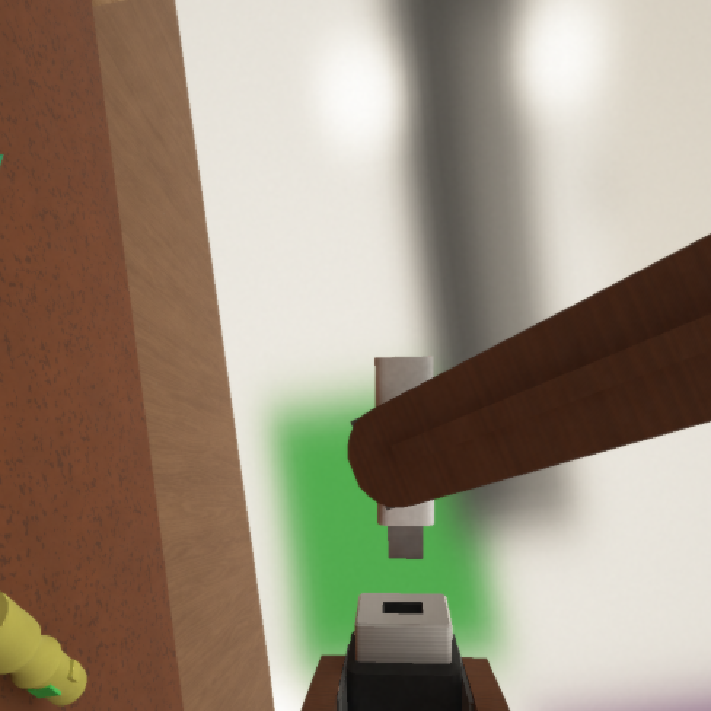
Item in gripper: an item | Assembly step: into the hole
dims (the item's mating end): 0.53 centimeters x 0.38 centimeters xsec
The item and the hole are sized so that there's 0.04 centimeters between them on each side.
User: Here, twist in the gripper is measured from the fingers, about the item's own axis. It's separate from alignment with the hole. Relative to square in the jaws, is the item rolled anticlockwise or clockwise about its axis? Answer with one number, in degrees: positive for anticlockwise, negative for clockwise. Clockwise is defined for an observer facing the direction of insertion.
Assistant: 26.4
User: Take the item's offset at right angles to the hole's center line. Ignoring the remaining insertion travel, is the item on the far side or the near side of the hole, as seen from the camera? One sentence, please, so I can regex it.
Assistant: It is on the near side.
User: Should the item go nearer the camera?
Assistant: No
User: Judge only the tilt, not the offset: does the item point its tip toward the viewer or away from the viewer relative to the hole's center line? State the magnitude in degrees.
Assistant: 0.0°
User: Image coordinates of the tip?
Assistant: (406, 555)
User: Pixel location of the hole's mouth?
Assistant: (402, 607)
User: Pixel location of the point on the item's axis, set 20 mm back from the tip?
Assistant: (404, 427)
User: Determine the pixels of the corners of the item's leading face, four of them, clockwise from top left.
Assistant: (389, 551), (423, 551), (423, 559), (388, 558)
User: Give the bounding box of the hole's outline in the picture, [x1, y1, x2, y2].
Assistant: [383, 602, 421, 613]
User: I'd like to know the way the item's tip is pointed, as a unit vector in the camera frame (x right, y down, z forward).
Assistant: [0.03, 0.99, 0.15]
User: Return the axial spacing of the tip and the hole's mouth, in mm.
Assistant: 10.1
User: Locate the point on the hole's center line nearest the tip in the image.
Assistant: (401, 547)
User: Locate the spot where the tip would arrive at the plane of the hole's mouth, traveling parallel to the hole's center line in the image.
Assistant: (406, 617)
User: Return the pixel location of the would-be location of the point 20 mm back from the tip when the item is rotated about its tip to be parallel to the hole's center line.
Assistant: (404, 427)
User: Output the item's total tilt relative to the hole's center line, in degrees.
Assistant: 0.0
